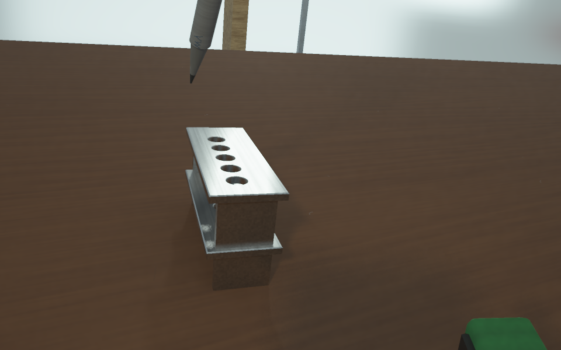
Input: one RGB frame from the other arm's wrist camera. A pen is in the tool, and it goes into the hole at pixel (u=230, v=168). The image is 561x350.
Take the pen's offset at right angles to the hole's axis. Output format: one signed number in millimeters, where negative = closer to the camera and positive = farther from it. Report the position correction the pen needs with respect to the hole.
2.1
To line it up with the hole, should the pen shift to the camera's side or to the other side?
the other side
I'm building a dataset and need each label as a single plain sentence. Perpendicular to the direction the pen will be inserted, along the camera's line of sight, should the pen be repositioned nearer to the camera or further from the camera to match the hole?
It should be repositioned further from the camera.
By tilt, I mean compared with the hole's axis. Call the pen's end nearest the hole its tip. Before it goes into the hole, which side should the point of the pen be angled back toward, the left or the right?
It should be angled back toward the right.
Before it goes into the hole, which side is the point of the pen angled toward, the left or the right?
It's angled toward the left.
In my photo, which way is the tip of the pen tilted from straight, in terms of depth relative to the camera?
Away from the camera
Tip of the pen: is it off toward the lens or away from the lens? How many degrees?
Away from the lens, 26°
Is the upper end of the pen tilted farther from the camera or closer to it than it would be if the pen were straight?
closer
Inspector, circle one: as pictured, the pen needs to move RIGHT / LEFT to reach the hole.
Right
